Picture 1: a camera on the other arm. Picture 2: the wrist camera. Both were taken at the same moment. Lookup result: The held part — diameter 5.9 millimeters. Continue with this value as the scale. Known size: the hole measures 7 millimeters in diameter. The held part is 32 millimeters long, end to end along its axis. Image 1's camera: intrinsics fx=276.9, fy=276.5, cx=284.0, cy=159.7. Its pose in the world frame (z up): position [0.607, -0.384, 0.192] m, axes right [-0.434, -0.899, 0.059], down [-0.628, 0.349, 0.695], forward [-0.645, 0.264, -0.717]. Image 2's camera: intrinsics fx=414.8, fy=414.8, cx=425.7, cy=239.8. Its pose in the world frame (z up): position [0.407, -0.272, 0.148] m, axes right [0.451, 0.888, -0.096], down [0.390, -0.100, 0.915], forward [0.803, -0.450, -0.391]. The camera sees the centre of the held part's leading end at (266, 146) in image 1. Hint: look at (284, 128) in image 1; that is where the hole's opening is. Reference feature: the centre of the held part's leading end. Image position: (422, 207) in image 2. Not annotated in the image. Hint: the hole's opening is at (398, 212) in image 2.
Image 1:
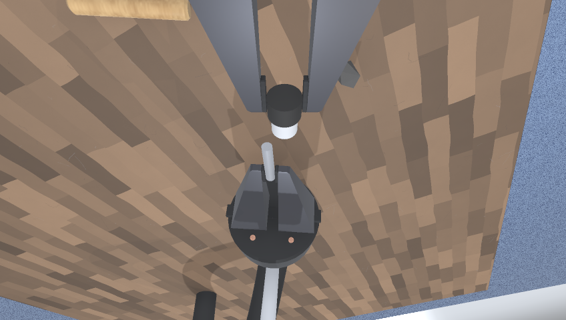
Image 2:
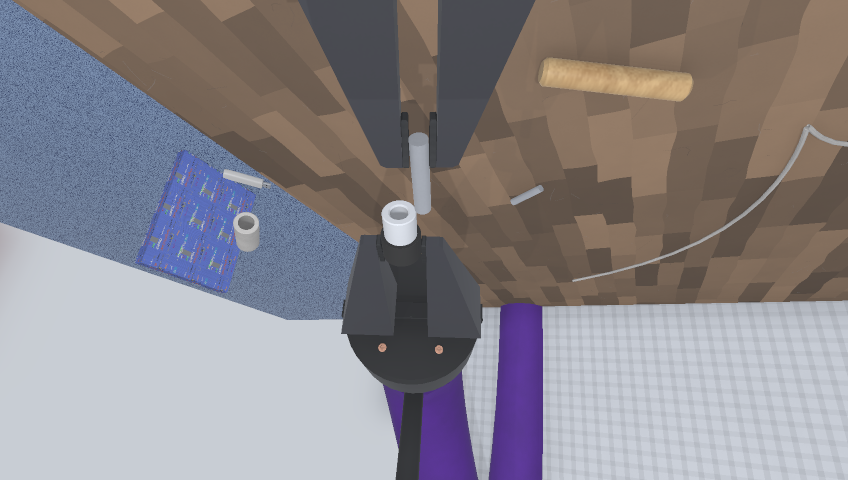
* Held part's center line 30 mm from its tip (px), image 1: (270, 175)
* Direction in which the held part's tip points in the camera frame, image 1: [-0.02, -0.57, -0.82]
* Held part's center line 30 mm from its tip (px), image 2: (418, 143)
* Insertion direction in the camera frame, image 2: [0.01, 0.64, 0.77]
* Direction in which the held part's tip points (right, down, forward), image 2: [0.03, 0.57, 0.82]
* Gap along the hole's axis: 8.3 mm
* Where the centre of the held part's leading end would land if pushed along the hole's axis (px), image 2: (423, 223)
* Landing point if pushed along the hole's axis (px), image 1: (265, 137)
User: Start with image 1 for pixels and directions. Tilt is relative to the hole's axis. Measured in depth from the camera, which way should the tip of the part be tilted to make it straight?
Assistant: Toward the camera
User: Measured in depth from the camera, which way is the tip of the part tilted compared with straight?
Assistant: Away from the camera
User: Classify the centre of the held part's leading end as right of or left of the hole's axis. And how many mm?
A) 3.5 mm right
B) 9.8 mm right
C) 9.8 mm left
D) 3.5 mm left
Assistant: C
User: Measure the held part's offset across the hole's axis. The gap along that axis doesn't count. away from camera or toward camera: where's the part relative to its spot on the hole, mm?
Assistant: toward camera, 5.1 mm
